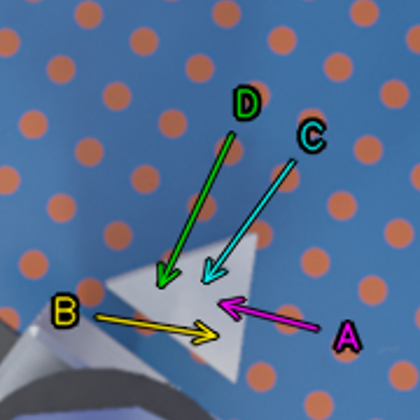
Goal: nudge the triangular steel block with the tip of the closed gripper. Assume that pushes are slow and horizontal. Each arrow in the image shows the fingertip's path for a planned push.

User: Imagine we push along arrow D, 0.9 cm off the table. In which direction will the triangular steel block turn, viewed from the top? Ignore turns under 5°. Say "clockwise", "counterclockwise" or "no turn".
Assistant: counterclockwise
